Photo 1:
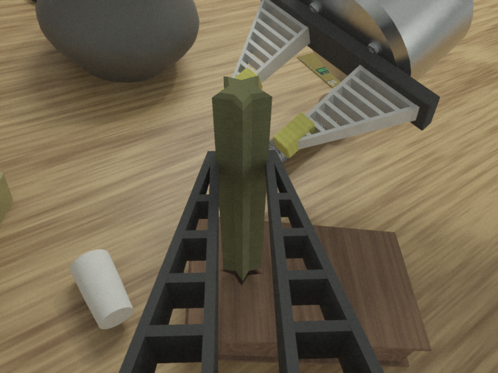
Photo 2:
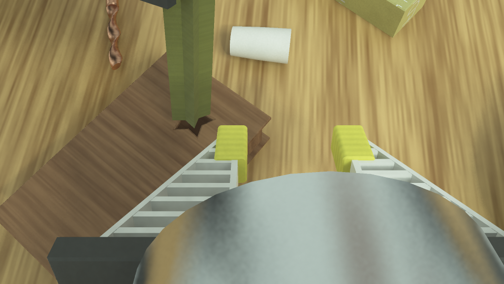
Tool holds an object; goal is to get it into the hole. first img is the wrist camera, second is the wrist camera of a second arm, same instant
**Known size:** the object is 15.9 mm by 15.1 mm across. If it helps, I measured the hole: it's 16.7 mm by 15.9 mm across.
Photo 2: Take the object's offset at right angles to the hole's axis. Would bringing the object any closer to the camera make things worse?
No
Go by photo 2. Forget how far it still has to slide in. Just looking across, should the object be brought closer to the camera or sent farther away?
closer
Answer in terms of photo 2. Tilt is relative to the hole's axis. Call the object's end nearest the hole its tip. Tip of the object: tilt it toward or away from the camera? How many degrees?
Away, 6°
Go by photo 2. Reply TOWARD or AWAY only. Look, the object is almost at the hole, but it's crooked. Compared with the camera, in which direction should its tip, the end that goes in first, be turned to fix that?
AWAY
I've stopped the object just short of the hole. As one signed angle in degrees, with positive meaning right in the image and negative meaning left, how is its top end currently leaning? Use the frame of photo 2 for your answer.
9°
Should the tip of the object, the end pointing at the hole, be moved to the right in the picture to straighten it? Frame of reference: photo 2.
Yes
